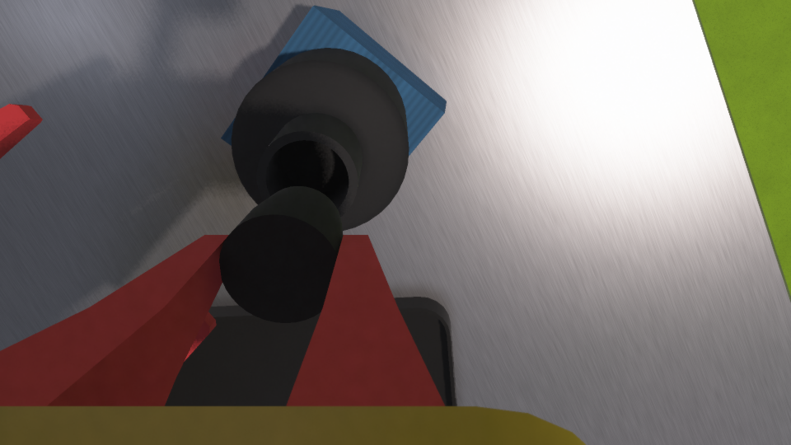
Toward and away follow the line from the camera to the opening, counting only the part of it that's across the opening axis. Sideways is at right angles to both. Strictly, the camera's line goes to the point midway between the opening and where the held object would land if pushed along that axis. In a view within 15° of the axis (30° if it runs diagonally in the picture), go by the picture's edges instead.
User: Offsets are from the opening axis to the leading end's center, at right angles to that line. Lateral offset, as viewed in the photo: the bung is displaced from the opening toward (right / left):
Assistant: Right
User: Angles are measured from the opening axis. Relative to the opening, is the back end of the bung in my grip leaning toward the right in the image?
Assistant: No
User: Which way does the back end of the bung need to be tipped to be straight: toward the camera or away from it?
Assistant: The back end needs to be tipped toward the camera.
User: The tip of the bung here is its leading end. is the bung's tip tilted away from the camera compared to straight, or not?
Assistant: no
